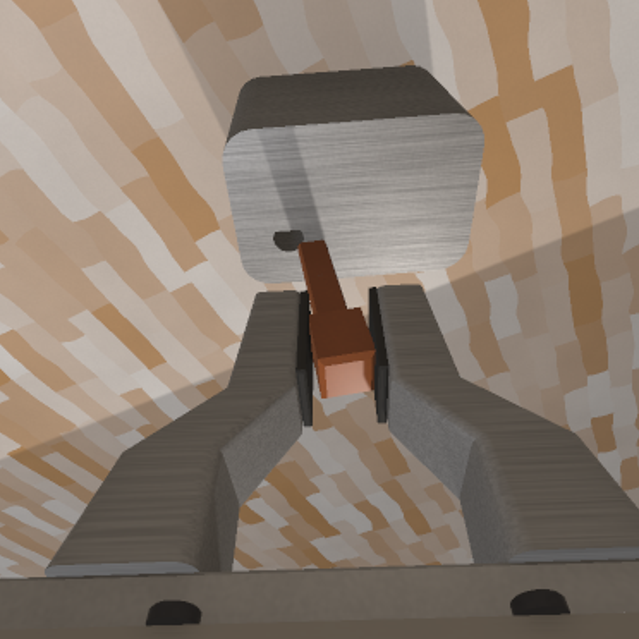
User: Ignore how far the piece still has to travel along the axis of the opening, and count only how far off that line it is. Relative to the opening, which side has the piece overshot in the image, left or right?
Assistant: Right

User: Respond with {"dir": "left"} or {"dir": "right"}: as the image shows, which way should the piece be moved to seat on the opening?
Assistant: {"dir": "left"}

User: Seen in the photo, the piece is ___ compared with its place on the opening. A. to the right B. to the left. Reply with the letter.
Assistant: A

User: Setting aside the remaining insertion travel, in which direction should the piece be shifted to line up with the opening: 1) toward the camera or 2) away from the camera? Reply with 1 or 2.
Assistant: 1

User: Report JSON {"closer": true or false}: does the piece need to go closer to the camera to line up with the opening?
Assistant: {"closer": true}

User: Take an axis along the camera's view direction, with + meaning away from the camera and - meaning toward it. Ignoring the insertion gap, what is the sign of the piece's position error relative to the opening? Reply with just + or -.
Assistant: +

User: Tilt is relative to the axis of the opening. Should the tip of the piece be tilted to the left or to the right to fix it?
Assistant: The tip should be tilted to the right.
